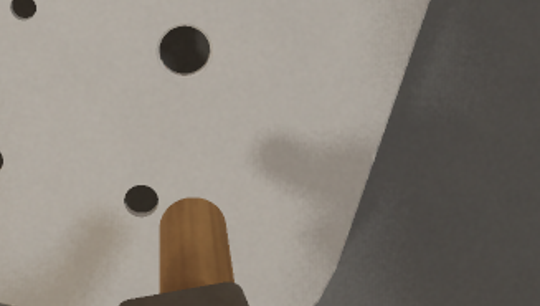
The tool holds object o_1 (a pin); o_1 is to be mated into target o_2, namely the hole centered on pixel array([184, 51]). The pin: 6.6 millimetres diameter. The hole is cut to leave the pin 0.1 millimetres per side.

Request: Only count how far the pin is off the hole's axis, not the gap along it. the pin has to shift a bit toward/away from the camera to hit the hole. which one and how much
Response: toward, 8.3 mm
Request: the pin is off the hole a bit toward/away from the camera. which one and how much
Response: away, 8.3 mm
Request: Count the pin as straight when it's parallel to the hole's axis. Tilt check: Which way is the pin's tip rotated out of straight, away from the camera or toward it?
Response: The tip is rotated 2° toward the camera.
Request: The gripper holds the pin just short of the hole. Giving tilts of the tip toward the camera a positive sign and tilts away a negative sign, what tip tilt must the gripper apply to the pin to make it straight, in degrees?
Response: -2°
